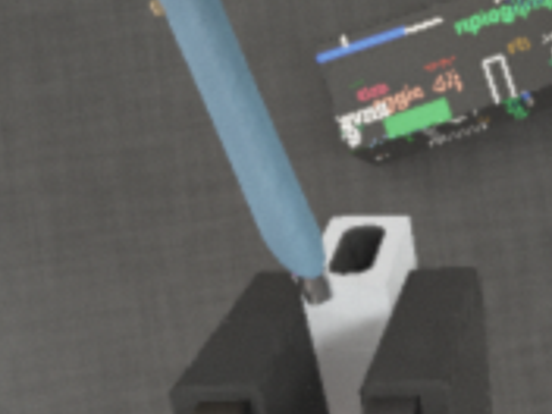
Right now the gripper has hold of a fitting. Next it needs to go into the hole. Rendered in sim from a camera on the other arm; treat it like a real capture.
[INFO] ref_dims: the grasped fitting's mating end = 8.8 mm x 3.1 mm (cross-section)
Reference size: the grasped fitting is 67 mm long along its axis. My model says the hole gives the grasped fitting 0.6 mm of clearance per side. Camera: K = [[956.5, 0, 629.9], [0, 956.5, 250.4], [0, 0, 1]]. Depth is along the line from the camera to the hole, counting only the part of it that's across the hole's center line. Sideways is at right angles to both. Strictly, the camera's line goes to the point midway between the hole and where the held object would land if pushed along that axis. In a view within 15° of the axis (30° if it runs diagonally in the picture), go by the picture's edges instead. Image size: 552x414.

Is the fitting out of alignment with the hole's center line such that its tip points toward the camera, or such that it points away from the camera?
away
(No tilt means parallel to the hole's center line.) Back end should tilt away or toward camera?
away
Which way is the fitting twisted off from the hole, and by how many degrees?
Counterclockwise, 31°
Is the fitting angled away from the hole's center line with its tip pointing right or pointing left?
right
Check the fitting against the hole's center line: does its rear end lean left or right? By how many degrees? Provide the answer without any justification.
left, 7°
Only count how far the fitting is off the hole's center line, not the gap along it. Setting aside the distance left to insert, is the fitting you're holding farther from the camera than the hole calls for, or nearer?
Nearer
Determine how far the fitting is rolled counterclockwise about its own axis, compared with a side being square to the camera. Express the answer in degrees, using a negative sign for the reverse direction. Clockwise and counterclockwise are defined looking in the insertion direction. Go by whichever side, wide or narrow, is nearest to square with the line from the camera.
4
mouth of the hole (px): (357, 249)
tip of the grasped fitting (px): (310, 277)
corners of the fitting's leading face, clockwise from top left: (284, 259), (309, 248), (337, 296), (311, 309)
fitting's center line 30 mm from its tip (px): (210, 48)
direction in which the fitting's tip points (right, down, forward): [0.03, 0.67, 0.75]
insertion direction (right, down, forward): [0.01, 0.85, 0.53]
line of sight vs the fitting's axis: 44°
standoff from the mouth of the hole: 2 mm
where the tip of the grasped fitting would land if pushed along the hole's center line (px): (313, 290)
